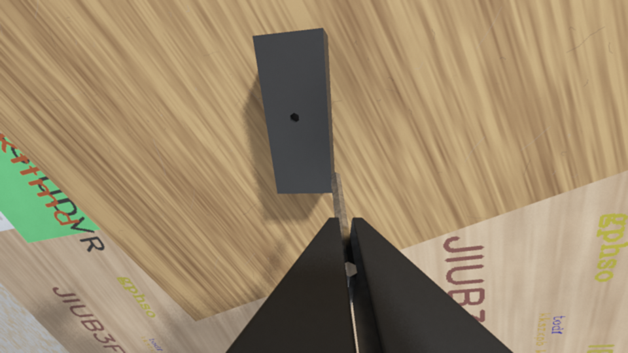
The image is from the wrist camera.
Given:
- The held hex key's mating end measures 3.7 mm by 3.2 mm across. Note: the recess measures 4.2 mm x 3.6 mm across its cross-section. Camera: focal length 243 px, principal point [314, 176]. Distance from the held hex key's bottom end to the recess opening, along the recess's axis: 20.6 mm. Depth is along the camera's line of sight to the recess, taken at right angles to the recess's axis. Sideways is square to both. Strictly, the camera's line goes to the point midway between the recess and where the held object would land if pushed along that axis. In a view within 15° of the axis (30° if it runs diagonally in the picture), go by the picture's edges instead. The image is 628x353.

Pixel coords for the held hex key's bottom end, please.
[335, 176]

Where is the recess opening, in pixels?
[294, 117]

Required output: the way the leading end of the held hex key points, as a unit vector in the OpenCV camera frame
[0.00, -0.55, 0.83]

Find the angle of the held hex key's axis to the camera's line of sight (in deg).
34 degrees

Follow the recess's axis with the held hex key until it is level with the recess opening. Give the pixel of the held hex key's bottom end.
[337, 156]

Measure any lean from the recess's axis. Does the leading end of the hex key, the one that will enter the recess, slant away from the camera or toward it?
toward

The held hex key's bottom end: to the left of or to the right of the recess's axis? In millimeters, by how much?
right, 23 mm

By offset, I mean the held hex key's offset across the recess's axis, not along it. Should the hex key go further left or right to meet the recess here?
left

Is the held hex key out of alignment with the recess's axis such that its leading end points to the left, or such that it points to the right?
left

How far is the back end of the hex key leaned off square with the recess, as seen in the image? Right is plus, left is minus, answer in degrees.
10°

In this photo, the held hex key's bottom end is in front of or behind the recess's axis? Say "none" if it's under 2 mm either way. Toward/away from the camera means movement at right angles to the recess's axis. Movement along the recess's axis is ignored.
behind

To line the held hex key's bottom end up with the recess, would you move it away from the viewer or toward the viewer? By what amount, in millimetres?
toward, 7 mm
